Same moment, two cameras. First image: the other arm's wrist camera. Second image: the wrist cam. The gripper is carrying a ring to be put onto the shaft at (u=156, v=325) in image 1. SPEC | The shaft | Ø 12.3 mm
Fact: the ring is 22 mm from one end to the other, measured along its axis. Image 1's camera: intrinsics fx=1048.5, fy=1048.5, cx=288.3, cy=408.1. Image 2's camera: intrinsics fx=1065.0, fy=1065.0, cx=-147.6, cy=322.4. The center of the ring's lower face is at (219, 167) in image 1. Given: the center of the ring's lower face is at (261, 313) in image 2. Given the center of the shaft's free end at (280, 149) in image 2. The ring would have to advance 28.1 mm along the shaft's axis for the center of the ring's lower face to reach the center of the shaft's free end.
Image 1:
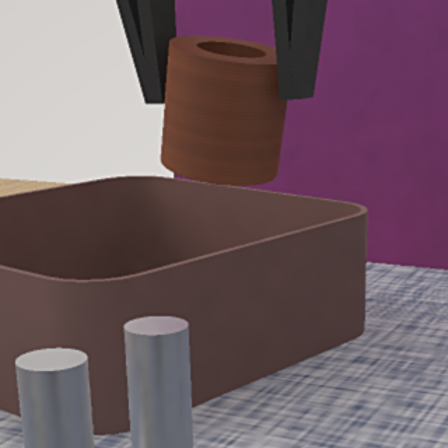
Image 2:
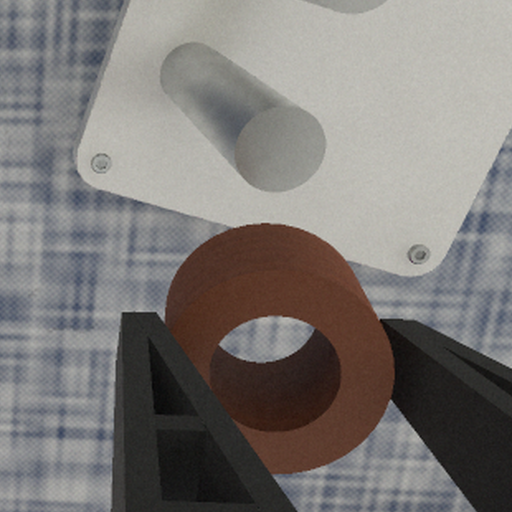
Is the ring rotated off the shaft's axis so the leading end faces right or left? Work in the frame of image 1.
left
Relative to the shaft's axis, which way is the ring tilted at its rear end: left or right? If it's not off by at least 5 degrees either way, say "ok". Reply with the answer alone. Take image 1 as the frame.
right
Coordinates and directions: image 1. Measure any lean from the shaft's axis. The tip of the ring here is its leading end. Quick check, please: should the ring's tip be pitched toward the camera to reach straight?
Yes
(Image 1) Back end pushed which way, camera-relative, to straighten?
Away from the camera.
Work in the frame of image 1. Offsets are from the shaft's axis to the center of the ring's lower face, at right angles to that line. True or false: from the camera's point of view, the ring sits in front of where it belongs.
False
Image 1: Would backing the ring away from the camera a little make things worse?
Yes
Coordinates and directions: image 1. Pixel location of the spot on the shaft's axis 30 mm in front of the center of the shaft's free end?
(148, 165)
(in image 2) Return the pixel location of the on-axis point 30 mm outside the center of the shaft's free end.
(347, 207)
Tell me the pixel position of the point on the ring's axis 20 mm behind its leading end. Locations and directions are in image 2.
(272, 369)
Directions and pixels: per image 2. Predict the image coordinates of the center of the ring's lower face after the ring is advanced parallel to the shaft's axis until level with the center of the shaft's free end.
(214, 243)
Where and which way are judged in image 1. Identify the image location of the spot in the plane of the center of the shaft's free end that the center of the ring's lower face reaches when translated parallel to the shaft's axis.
(223, 310)
